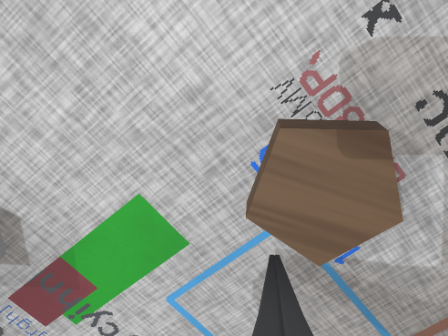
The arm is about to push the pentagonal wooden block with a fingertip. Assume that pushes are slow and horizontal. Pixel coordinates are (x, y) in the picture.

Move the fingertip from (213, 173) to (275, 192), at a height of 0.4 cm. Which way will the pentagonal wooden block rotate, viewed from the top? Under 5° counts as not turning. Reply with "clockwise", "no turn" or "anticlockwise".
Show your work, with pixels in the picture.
In the picture, it goes mostly right.
The center of mass is at (323, 188).
The push's line passes below the center of mass.
Pushing right, below the center of mass, turns it counterclockwise.
Answer: anticlockwise
